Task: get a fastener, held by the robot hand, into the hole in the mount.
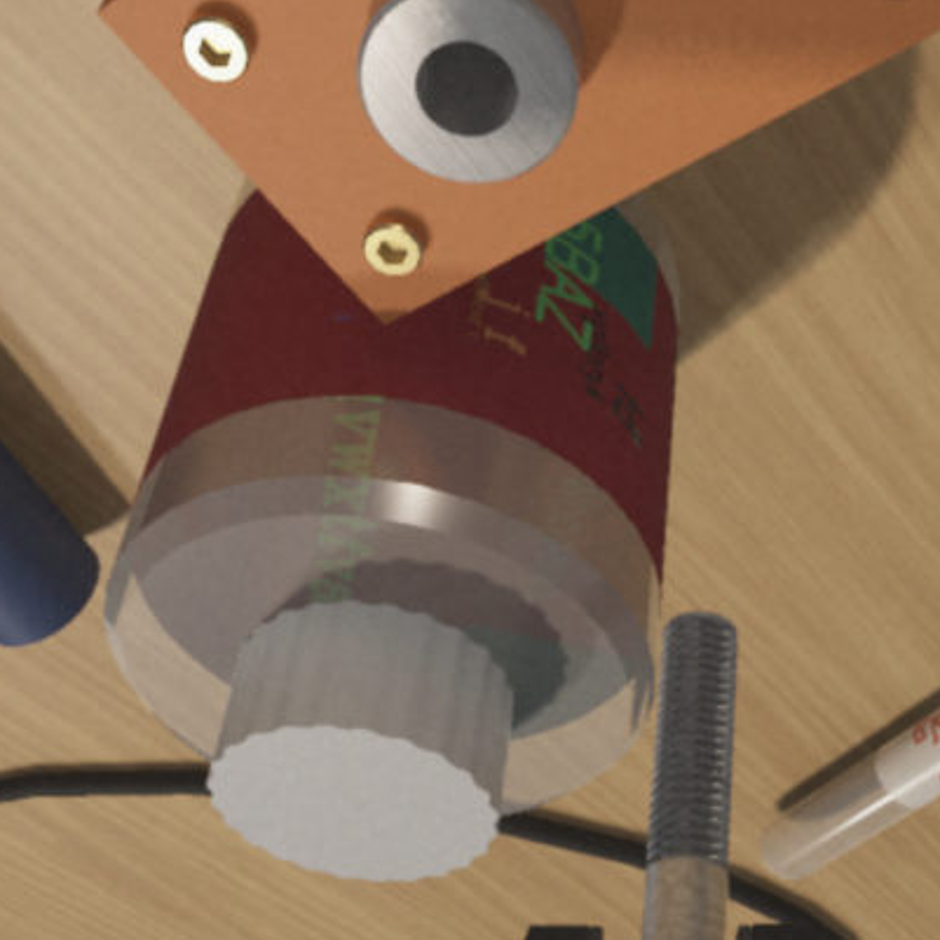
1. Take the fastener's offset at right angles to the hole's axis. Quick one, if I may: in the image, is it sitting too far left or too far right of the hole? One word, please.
right

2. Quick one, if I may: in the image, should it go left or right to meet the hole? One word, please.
left

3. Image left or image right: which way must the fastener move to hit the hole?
Image left

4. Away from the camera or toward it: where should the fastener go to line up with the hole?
Toward it

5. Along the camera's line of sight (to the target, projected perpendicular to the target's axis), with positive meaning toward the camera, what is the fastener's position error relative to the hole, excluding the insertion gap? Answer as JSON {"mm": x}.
{"mm": -38.3}

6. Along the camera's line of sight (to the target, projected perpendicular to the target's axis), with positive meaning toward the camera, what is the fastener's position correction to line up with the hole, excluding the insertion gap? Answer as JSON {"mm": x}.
{"mm": 38.3}

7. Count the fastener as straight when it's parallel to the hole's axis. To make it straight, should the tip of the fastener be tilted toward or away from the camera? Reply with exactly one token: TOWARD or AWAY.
AWAY

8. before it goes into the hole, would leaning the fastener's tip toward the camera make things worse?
yes
